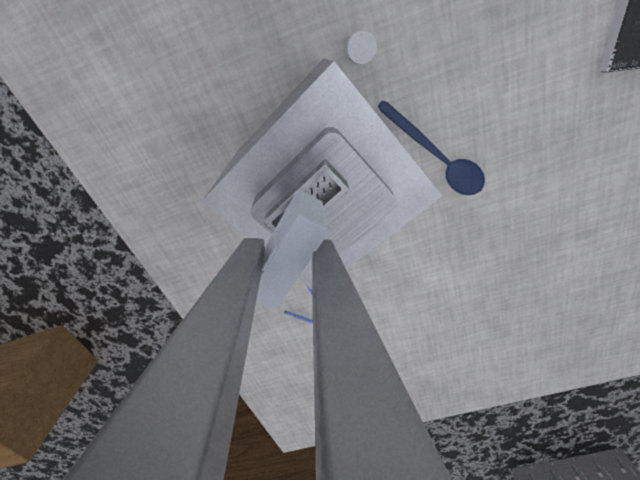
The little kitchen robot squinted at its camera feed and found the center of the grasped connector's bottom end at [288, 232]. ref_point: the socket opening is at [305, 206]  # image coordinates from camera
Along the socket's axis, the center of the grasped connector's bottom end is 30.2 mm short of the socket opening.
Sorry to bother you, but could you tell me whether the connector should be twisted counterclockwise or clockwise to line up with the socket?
Clockwise
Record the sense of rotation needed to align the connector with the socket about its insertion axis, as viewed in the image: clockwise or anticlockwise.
clockwise
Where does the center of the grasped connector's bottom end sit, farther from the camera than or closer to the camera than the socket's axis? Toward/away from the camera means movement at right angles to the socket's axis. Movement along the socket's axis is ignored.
Closer
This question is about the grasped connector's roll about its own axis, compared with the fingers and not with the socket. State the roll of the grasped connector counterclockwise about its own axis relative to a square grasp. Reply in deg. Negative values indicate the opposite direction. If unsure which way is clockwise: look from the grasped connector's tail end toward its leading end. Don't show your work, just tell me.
-28
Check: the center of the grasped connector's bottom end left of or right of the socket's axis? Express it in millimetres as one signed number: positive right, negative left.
-6.8
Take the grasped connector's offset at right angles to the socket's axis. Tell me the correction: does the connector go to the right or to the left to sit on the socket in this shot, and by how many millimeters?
To the right, 6.8 millimeters
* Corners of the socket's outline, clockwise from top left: [270, 222], [325, 171], [342, 189], [287, 237]
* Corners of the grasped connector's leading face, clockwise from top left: [298, 188], [323, 201], [280, 270], [256, 260]
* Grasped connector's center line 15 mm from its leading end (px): [287, 253]
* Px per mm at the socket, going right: 2.1
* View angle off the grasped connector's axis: 30 degrees
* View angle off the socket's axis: 24 degrees
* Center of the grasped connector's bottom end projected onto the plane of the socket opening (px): [291, 202]
